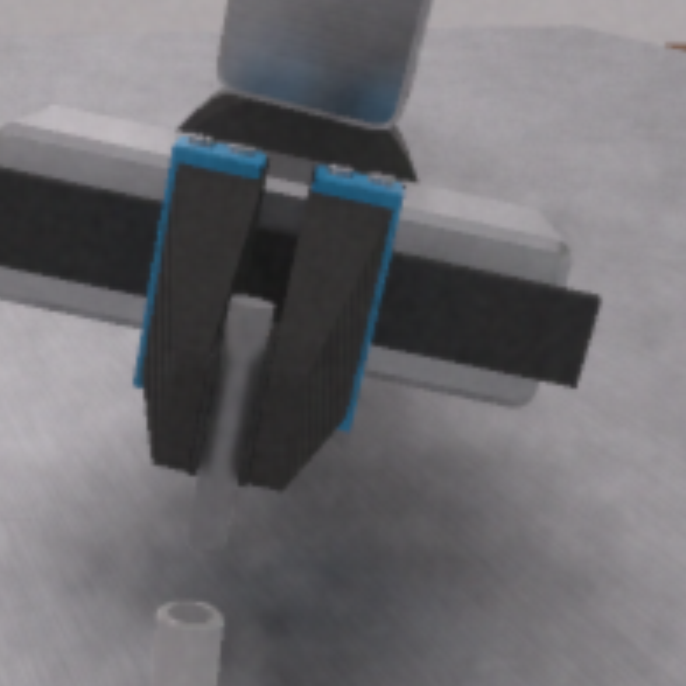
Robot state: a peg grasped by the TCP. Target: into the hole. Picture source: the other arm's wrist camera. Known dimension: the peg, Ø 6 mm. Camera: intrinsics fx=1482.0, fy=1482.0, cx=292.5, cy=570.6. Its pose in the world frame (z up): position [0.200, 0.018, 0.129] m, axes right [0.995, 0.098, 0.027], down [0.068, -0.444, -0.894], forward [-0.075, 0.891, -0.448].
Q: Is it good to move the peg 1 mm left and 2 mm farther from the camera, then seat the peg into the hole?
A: Not yet. That move goes the wrong way. Swing the peg's rear end 4.5° left, pivoting on its leading end. Shift the peg 1 mm left and 2 mm closer to the camera. Then push it straight in.
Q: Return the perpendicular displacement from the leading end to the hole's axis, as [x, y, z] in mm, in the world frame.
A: [-0.7, -2.1, 0.2]
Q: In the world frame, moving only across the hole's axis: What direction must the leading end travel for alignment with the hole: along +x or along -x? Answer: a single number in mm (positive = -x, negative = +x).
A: 1
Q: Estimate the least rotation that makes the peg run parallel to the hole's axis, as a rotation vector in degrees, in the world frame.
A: [1, -4, 0]
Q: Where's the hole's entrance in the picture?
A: [190, 613]
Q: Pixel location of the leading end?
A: [203, 553]
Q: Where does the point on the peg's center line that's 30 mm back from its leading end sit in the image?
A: [242, 355]
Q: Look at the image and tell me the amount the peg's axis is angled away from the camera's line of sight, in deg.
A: 68.0°
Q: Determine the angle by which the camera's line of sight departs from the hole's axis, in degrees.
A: 65.6°
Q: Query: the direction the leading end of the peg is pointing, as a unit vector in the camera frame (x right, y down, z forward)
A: [-0.20, 0.91, 0.37]
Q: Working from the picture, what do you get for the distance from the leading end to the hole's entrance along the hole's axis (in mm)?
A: 9 mm
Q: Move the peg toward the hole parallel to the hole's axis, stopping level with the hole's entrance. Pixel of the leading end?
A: [197, 608]
